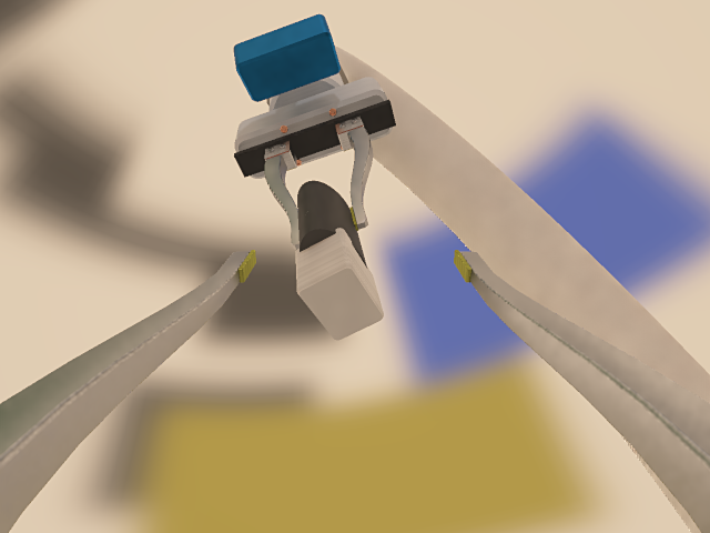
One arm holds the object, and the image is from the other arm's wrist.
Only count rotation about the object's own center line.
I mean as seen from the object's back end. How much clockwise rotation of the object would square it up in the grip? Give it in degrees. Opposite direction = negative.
-10

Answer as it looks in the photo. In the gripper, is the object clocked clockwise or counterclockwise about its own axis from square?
counterclockwise

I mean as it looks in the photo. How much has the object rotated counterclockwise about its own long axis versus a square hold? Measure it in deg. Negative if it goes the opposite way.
10

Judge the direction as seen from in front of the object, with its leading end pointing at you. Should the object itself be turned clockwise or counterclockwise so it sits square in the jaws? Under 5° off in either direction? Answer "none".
clockwise

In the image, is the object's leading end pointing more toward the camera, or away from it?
toward
